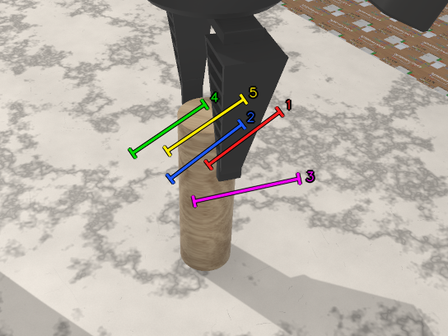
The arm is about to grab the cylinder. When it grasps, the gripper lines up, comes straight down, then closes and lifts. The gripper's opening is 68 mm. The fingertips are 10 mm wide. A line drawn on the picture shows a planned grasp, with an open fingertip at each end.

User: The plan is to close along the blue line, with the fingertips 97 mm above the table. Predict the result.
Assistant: It's held firmly, and lifts cleanly.
